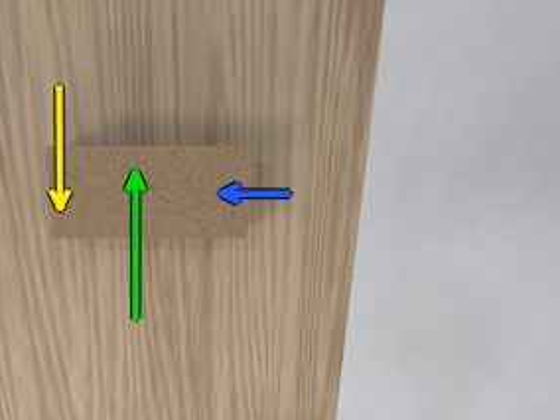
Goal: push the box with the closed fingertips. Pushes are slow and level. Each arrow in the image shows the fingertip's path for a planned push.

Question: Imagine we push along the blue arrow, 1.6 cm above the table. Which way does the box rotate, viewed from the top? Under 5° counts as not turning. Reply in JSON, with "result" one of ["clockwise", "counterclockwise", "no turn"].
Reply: {"result": "no turn"}
